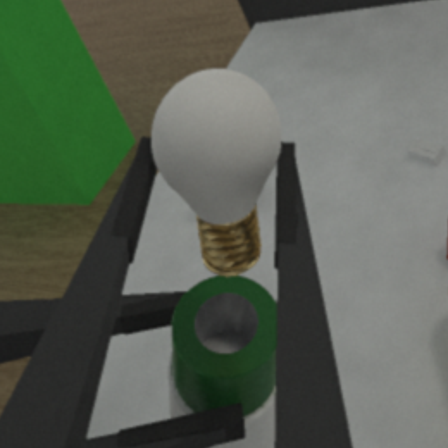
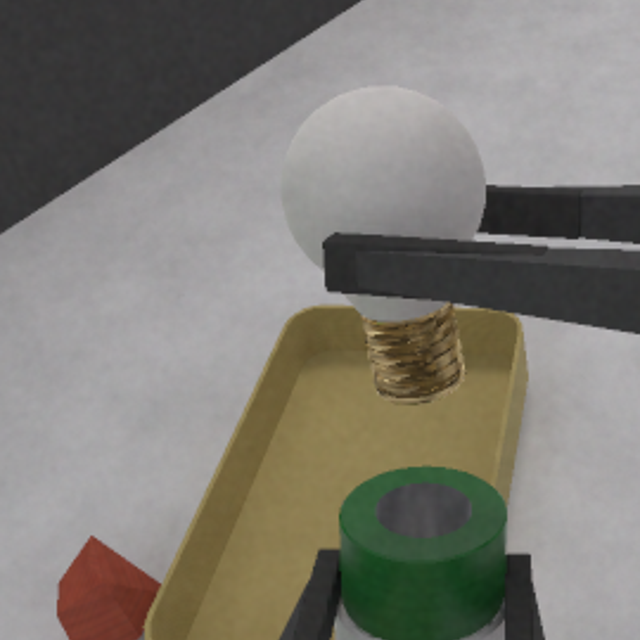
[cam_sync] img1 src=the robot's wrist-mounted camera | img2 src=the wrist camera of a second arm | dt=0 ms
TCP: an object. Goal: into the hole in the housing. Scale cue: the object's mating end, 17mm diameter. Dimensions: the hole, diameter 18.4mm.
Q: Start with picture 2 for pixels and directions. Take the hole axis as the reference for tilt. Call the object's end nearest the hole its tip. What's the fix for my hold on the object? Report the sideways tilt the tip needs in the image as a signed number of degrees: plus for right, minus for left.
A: -9°
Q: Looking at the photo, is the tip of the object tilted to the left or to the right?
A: To the right.
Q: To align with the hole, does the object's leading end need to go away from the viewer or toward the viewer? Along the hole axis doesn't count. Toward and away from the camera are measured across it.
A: Toward
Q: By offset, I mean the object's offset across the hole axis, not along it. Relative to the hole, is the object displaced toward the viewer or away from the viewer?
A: Away from the viewer
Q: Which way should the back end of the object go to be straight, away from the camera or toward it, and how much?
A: Away from the camera, 4 degrees.
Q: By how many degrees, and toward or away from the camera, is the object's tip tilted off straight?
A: 4 degrees, away from the camera.
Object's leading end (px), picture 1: (232, 254)
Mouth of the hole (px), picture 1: (226, 321)
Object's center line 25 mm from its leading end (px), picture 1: (222, 176)
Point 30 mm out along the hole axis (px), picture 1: (226, 245)
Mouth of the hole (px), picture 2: (423, 508)
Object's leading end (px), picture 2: (421, 382)
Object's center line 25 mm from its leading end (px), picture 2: (397, 257)
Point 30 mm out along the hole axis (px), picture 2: (424, 364)
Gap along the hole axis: 2.57 cm
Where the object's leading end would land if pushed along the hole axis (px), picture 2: (421, 503)
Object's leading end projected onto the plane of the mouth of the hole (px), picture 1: (232, 318)
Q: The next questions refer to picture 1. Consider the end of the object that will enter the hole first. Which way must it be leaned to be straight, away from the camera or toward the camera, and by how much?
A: Away from the camera, 8°
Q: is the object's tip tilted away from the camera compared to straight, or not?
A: no
